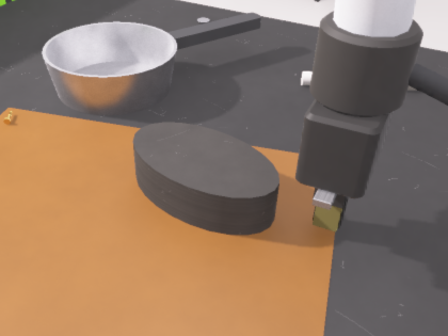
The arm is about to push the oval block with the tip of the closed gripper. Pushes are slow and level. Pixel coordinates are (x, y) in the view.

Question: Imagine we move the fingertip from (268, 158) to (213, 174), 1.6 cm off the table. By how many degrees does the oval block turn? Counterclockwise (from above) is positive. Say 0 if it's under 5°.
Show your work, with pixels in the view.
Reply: In the view, it goes mostly left.
The center of mass is at (202, 175).
The push's line passes through the center of mass.
Pushing left, through the center of mass, slides it with almost no turn.
Answer: 0
